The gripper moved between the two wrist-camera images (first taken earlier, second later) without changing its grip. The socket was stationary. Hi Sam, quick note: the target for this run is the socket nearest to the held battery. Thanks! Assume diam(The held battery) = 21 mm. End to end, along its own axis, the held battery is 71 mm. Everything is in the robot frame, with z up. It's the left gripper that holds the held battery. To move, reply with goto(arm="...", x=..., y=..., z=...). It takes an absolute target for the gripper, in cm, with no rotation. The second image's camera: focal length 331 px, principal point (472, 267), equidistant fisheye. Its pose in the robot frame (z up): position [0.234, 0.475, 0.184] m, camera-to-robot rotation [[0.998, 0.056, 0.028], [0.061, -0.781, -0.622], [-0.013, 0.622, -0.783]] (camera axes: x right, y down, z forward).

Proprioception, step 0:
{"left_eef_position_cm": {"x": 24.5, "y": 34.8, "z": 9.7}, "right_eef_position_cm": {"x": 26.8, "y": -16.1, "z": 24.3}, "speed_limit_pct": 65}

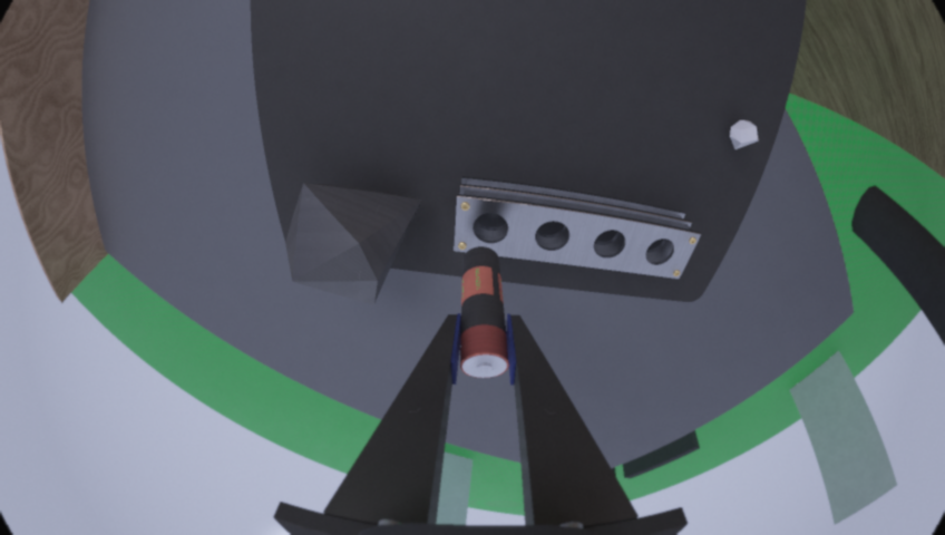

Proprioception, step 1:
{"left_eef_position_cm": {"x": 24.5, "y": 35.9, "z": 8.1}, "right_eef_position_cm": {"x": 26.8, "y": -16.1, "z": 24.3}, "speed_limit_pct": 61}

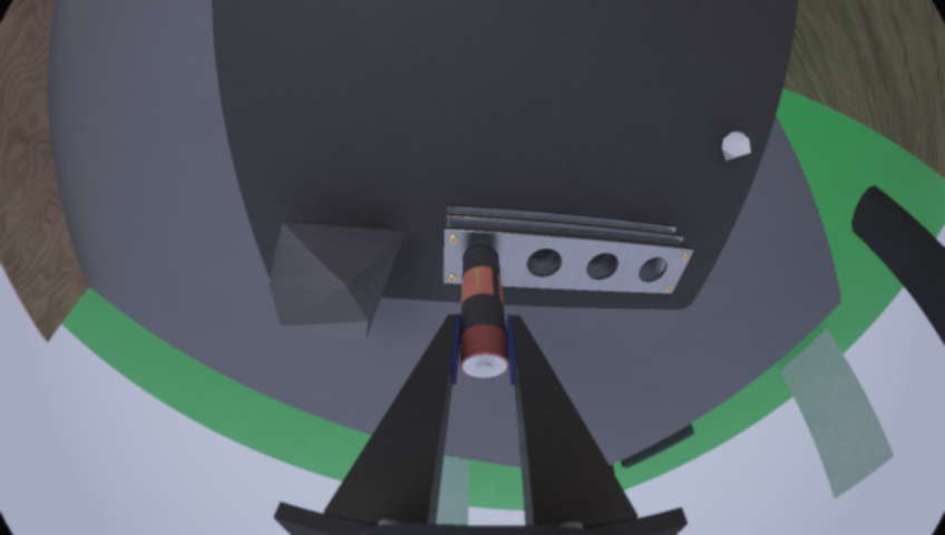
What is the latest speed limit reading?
61%

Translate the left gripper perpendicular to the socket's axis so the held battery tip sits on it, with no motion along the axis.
goto(arm="left", x=24.5, y=35.8, z=8.1)
